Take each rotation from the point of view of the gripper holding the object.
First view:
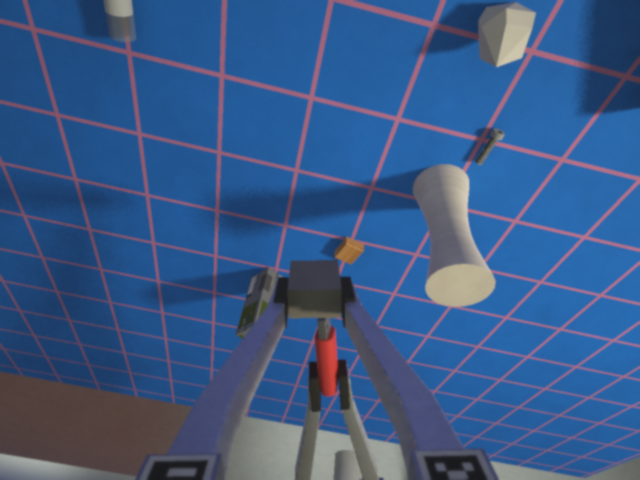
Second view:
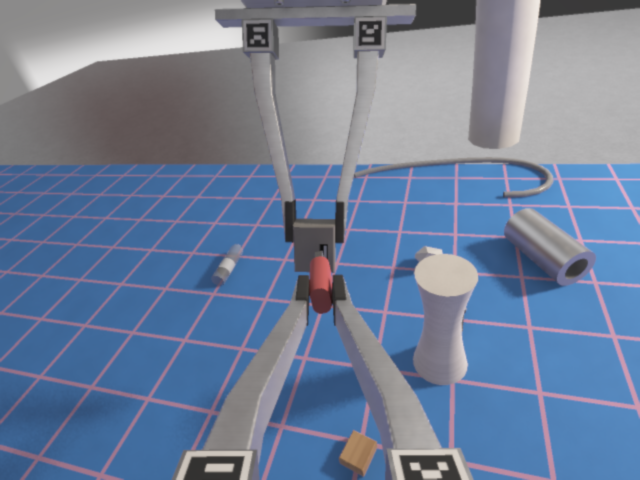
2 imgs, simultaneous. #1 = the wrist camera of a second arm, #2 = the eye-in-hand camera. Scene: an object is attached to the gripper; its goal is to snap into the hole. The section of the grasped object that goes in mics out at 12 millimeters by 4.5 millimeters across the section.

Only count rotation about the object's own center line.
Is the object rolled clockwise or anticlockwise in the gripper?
Anticlockwise
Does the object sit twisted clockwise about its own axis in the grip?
No
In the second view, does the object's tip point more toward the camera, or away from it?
Away
